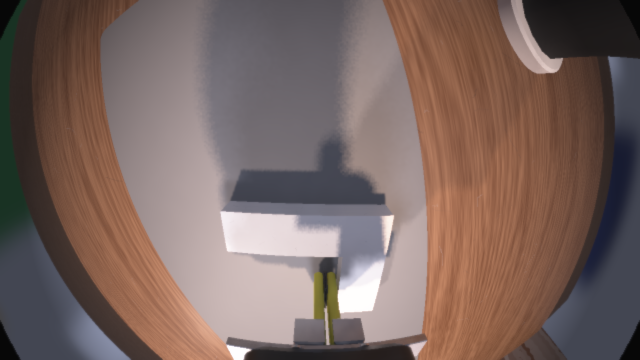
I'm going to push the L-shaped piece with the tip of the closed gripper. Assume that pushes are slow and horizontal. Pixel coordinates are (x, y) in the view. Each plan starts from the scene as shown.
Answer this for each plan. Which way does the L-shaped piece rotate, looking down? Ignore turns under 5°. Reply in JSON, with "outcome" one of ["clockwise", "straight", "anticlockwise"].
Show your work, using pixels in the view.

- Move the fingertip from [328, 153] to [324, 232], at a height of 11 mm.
Center of mass: [326, 250]
Looking along the push, its line passes 2 mm right of the center of mass.
That leaves almost no lever to turn it.
Answer: {"outcome": "straight"}

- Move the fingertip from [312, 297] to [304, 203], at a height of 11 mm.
Center of mass: [326, 250]
Looking along the push, its line passes 12 mm left of the center of mass.
Pushing on the left turns it clockwise.
Answer: {"outcome": "clockwise"}

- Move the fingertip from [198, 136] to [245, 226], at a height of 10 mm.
Center of mass: [326, 250]
Looking along the push, its line passes 41 mm right of the center of mass.
Pushing on the right turns it counterclockwise.
Answer: {"outcome": "anticlockwise"}

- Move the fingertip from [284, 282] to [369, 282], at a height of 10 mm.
Center of mass: [326, 250]
Looking along the push, its line passes 31 mm right of the center of mass.
Pushing on the right turns it counterclockwise.
Answer: {"outcome": "anticlockwise"}

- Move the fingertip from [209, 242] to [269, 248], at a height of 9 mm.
Center of mass: [326, 250]
The line of the push goes through the center of mass.
That leaves almost no lever to turn it.
Answer: {"outcome": "straight"}

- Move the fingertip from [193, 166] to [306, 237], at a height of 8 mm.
Center of mass: [326, 250]
Looking along the push, its line passes 1 mm left of the center of mass.
The fingertip meets that side 58° from head-on, so it slides along it, and the force ends up right of the center of mass.
That turns it counterclockwise.
Answer: {"outcome": "anticlockwise"}

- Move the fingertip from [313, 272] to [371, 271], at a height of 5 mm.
Center of mass: [326, 250]
Looking along the push, its line passes 24 mm right of the center of mass.
Pushing on the right turns it counterclockwise.
Answer: {"outcome": "anticlockwise"}

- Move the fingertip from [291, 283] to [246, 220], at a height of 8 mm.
Center of mass: [326, 250]
Looking along the push, its line passes 38 mm left of the center of mass.
Pushing on the left turns it clockwise.
Answer: {"outcome": "clockwise"}
